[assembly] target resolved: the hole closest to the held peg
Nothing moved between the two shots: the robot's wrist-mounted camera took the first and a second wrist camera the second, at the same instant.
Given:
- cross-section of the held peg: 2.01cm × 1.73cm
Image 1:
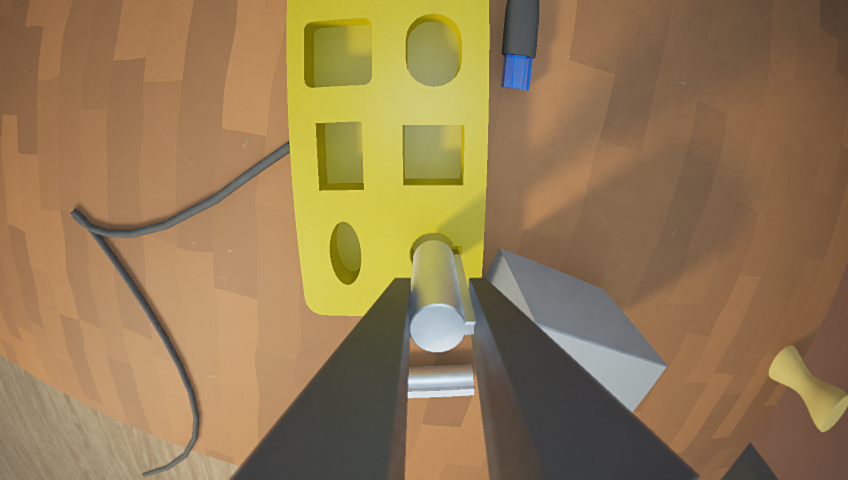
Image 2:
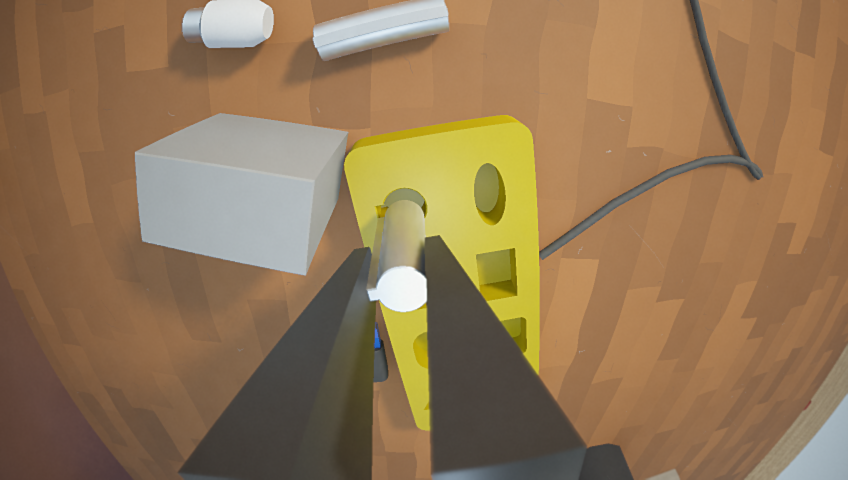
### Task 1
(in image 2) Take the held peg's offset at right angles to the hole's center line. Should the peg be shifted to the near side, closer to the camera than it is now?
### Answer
Yes

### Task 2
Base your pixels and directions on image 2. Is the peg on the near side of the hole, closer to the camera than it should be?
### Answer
No
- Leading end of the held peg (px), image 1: (433, 258)
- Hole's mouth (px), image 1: (432, 254)
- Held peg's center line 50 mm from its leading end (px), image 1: (437, 319)
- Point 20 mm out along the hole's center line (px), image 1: (433, 272)
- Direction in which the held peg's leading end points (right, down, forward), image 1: [0.00, -0.33, 0.94]
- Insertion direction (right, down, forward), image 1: [0.00, -0.33, 0.94]
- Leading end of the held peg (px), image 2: (404, 217)
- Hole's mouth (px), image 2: (404, 209)
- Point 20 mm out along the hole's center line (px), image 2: (404, 228)
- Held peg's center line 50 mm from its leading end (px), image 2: (403, 280)
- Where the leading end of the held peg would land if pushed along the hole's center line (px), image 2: (404, 211)
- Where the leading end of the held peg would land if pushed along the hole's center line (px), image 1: (433, 252)
